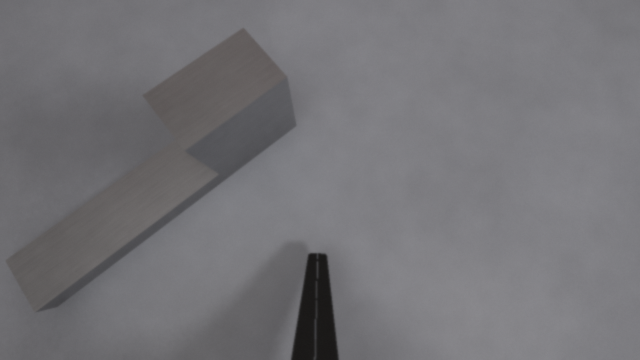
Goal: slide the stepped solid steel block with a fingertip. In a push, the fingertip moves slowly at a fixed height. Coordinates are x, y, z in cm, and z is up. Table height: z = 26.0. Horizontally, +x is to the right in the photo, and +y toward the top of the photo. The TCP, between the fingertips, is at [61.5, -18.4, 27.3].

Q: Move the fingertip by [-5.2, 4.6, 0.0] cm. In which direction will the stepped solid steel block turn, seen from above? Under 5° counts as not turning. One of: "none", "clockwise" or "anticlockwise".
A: none

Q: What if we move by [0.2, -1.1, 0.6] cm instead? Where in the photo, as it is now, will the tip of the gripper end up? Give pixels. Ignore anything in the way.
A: [322, 284]
